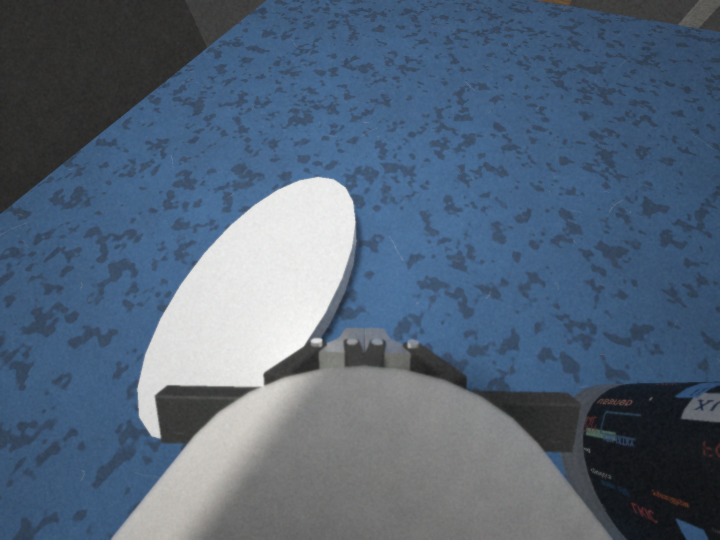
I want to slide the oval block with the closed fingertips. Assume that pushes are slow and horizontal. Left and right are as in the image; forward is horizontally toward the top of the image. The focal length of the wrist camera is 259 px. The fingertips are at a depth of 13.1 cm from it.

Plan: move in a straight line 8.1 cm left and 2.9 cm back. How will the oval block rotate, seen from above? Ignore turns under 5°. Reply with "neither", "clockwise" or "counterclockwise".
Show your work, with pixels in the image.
The push goes from [364, 340] to [191, 404].
In the image, it goes mostly left.
The center of mass is at [268, 288].
The push's line passes below the center of mass.
Pushing left, below the center of mass, turns it clockwise.
Answer: clockwise

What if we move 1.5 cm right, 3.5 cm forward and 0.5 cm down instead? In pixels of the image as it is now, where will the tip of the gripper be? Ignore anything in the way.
[389, 279]

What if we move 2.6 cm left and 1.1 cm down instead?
[317, 344]
